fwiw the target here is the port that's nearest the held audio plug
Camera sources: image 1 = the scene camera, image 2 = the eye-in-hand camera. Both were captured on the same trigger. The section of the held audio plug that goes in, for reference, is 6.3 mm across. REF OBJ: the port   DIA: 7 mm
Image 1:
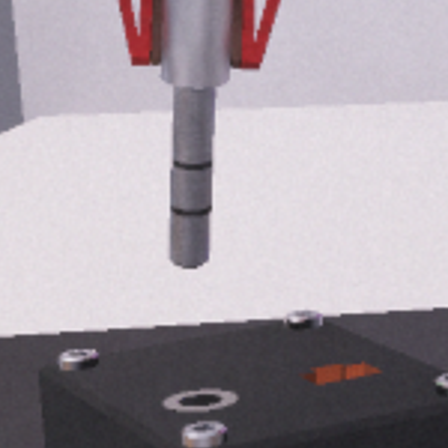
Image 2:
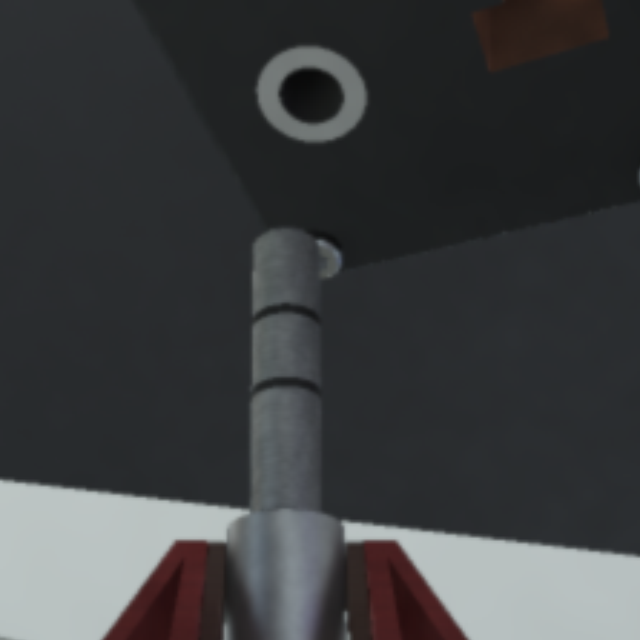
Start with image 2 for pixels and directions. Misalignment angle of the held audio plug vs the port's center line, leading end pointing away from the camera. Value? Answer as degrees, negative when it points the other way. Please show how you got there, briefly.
If it were straight, the held audio plug would be seen about 44° from end-on
It's seen about 55° from end-on
Its rear end leans 55 - 44 = 11° away from the camera, so its leading end points towards the camera
=> -11

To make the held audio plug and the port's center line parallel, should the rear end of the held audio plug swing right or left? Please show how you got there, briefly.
Leading end at (286, 240)
30 mm back along its center line: (286, 530)
If it were straight, that would be at (244, 497)
The difference has a component of 48.3 px right
At about 11.72 px/mm, that's 48.3 / 11.72 = 4.1 mm
Its rear end leans asin(4.1 / 30) = 8° that way, so its leading end points left
=> Left
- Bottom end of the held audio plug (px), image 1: (188, 263)
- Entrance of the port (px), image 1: (200, 400)
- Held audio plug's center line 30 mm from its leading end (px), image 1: (195, 77)
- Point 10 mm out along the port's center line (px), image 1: (195, 338)
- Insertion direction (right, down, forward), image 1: [0.08, 0.98, 0.19]
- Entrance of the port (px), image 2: (311, 96)
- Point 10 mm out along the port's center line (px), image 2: (301, 158)
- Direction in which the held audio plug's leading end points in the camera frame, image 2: [0.00, -0.95, 0.32]
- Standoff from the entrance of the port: 21.9 mm
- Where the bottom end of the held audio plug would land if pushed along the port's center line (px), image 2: (310, 95)
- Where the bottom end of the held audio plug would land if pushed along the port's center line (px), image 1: (199, 400)
